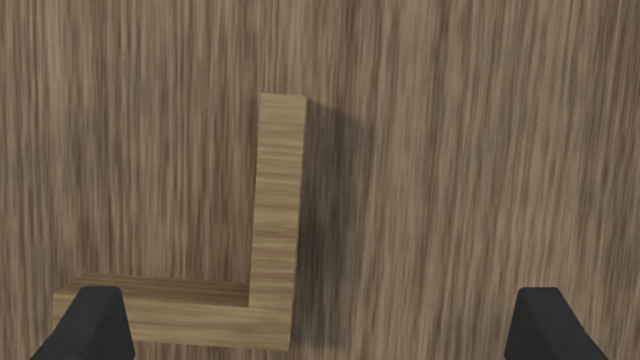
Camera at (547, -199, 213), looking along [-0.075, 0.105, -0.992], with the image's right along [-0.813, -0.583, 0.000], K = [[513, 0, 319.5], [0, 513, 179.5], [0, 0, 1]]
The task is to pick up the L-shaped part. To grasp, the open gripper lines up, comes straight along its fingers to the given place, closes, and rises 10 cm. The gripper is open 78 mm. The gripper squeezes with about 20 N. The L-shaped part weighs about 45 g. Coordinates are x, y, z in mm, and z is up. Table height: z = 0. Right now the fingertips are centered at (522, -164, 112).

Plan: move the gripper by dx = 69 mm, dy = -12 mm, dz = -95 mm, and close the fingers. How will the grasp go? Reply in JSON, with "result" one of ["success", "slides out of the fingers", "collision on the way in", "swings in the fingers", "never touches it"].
{"result": "collision on the way in"}

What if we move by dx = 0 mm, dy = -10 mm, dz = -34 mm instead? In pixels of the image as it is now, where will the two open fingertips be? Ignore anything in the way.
(195, 243) and (485, 243)

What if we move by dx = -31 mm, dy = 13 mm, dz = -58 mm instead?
(252, 334) and (492, 334)
